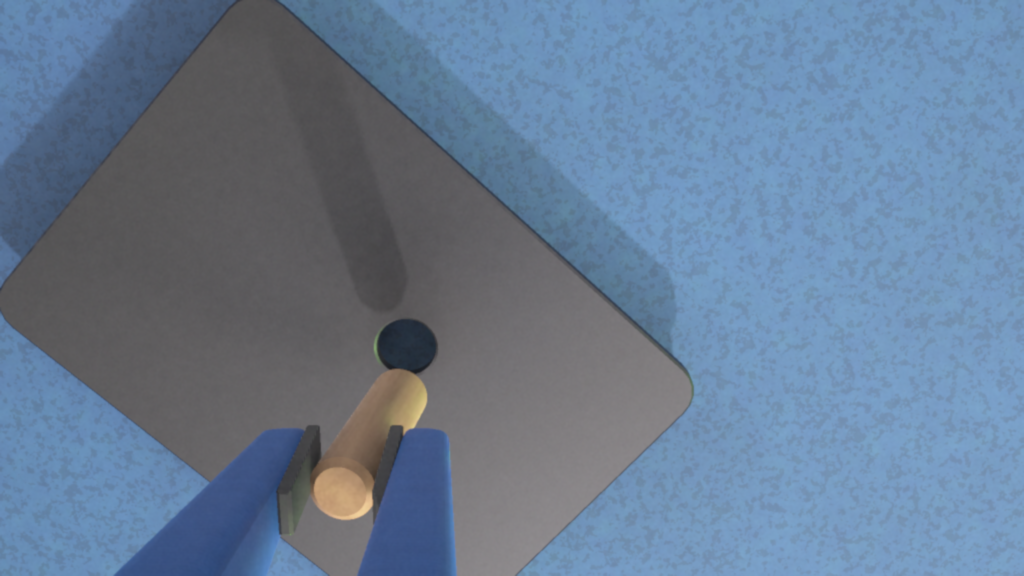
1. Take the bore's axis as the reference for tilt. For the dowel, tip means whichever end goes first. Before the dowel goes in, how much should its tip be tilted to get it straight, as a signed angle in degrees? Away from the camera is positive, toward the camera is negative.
+2.3°

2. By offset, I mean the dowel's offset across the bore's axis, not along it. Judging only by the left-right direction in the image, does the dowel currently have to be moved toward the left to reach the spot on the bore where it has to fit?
Yes

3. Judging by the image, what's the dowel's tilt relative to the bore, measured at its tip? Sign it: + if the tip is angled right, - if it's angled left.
6.7°

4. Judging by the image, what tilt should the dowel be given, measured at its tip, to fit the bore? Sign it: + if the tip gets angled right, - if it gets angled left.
-6.7°

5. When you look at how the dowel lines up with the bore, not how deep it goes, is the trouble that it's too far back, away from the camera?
Yes
